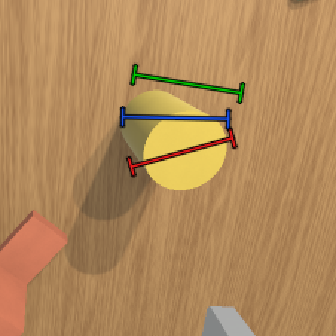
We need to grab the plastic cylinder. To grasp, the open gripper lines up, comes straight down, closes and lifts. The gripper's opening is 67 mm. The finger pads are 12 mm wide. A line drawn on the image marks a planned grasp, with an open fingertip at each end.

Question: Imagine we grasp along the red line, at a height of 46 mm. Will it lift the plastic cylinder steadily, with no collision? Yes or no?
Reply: Yes
